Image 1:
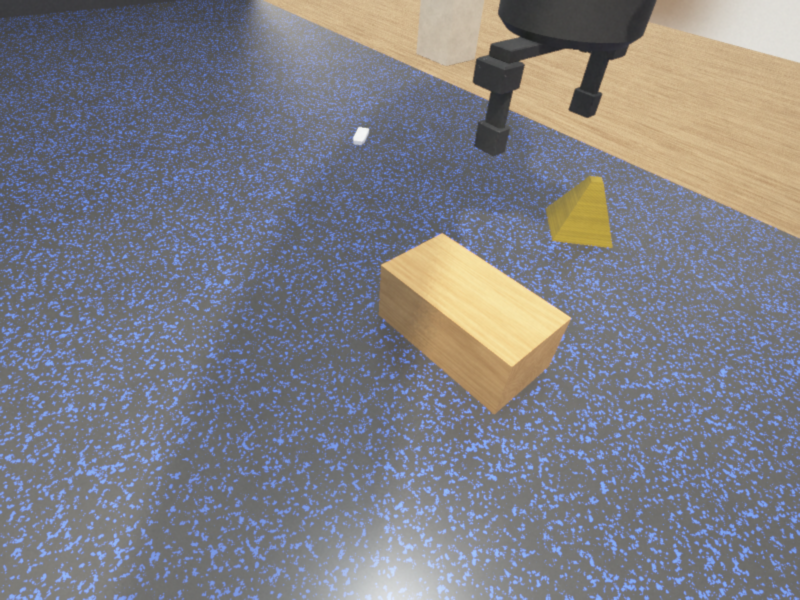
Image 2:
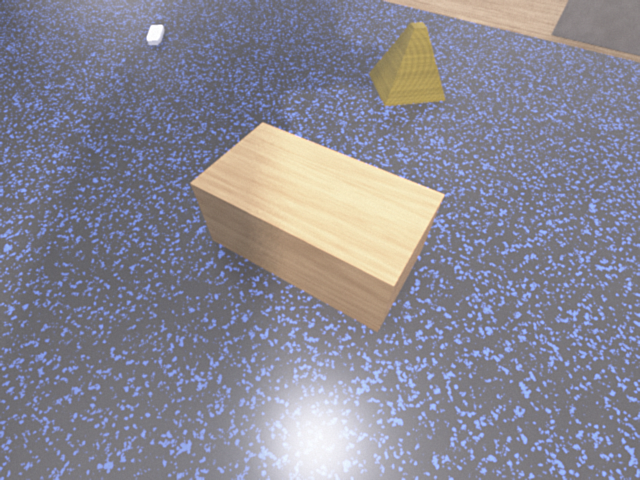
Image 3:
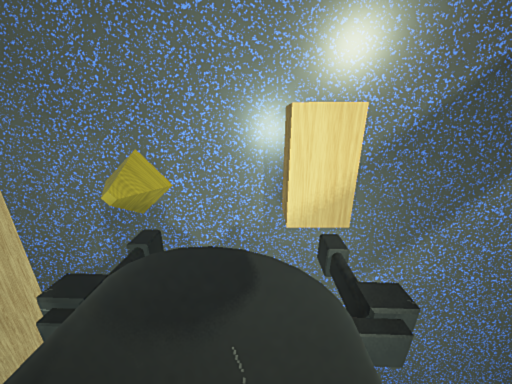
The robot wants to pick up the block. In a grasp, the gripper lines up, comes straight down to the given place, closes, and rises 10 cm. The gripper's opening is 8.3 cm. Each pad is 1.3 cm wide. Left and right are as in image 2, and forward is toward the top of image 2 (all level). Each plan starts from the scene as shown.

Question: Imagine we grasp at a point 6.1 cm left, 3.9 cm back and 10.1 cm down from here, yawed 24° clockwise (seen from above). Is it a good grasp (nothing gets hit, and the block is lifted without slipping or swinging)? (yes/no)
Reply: no

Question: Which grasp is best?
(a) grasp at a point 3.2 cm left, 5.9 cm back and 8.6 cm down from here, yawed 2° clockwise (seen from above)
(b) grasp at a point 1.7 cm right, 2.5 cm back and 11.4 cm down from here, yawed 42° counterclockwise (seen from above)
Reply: (a)

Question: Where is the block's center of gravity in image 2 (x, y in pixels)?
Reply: [316, 220]
